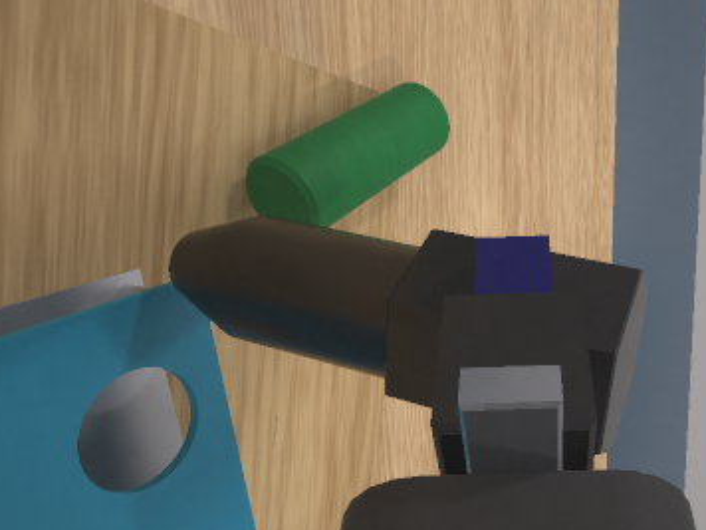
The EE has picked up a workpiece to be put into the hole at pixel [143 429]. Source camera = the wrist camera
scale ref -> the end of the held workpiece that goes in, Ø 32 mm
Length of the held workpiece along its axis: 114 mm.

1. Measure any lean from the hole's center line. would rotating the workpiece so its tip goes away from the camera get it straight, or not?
yes
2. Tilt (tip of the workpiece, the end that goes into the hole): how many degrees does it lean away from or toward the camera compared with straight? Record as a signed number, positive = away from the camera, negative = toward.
-10°
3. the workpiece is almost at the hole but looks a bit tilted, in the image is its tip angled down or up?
its tip is angled up.
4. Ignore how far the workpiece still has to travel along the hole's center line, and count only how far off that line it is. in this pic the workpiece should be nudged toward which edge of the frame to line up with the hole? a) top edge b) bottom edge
b
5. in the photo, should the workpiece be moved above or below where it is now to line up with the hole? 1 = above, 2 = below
2
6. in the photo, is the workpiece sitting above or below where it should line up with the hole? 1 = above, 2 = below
1
